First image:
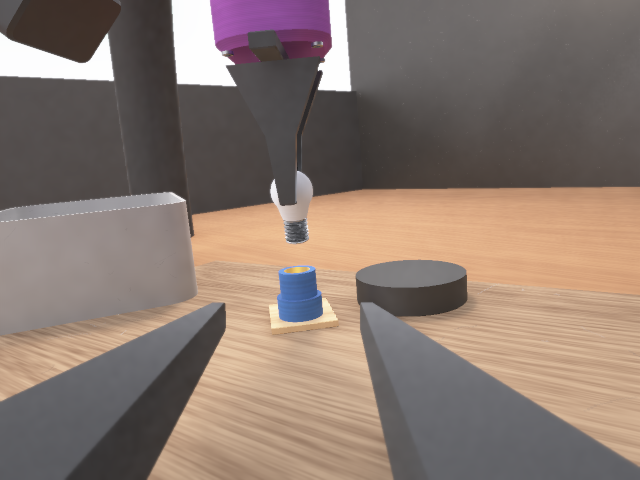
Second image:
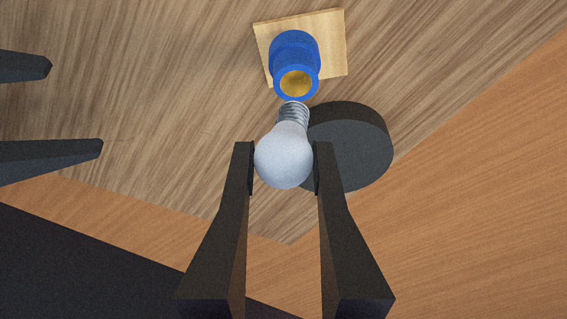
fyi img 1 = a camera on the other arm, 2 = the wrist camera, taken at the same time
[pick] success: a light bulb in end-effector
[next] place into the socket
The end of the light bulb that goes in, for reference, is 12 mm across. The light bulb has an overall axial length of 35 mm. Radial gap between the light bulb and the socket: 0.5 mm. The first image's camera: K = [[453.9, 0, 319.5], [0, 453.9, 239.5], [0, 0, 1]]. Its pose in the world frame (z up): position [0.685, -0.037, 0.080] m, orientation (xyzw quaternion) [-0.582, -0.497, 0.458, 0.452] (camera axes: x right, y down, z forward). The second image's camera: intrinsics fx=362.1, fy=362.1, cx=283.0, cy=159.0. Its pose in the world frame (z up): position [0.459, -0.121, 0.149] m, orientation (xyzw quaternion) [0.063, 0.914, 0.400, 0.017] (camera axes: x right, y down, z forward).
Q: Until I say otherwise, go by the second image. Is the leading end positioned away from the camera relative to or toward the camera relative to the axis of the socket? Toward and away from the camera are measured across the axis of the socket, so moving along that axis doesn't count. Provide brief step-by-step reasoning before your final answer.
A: The second image: leading end at (294, 111), socket at (295, 84)
The first image: leading end at (297, 240), socket at (296, 269)
Let g be the gap along the axis, d the offset away from the second image's camera, and s the offset to the right in the second image
s ≈ -1.3 mm
In the second image it looks 10.3 mm out along the axis: 0.58 g + 0.81 d + 0.01 s = 10.3
In the first image it looks 14.5 mm out along the axis: 0.97 g - 0.01 d + 0.23 s = 14.5
Solving: g = 15.3 mm, d = 1.8 mm
Answer: Away
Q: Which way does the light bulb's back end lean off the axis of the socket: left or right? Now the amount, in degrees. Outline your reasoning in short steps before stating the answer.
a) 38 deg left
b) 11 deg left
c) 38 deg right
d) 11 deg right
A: Leading end at (294, 111)
30 mm back along its center line: (280, 170)
If it were straight, that would be at (298, 171)
The difference has a component of 17.4 px left
At about 3.08 px/mm, that's 17.4 / 3.08 = 5.6 mm
Its back end leans asin(5.6 / 30) = 11° that way, so its leading end points right
Answer: b
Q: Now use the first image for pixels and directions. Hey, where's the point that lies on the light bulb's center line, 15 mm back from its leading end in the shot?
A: (294, 211)
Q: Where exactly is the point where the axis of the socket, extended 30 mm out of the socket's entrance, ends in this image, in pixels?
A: (291, 210)
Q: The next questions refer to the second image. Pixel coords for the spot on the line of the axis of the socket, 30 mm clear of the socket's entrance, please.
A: (299, 135)
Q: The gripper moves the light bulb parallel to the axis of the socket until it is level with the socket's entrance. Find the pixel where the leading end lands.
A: (293, 87)
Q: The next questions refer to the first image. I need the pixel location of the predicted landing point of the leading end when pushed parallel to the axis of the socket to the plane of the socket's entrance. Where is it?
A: (300, 270)
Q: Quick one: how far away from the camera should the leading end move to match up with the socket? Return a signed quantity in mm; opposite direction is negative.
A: 1.3
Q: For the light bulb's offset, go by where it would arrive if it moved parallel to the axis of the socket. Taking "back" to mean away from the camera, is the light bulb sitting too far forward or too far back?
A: too far forward
